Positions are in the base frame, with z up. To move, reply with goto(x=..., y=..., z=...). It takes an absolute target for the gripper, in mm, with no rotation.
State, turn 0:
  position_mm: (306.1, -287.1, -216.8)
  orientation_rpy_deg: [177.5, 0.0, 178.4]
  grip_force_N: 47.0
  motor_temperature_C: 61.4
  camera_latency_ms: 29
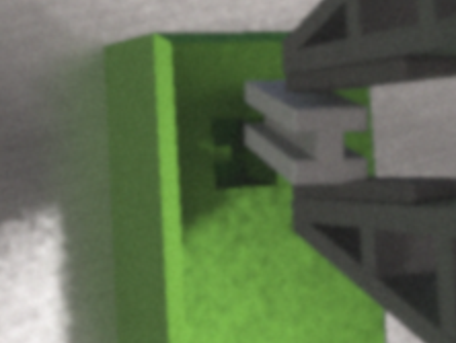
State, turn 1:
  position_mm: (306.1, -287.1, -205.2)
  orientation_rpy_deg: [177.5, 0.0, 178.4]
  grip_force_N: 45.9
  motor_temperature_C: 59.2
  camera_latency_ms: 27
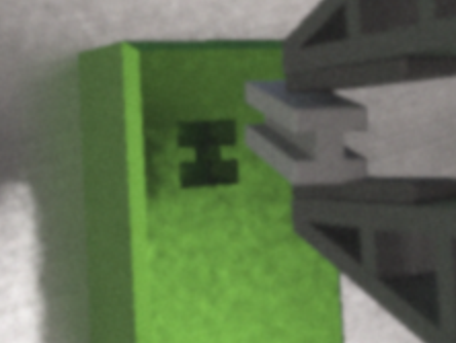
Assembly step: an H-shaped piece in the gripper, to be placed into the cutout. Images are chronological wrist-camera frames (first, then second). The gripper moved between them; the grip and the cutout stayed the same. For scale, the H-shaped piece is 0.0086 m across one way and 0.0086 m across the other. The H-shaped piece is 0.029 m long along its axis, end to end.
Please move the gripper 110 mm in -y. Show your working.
Now at (306.1, -287.1, -205.2)
Move by (0.0, -110.0, 0.0)
x: 306.1 + 0.0 = 306.1
y: -287.1 - 110.0 = -397.1
z: -205.2 + 0.0 = -205.2
So: goto(x=306.1, y=-397.1, z=-205.2)
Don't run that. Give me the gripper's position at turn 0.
(306.1, -287.1, -216.8)
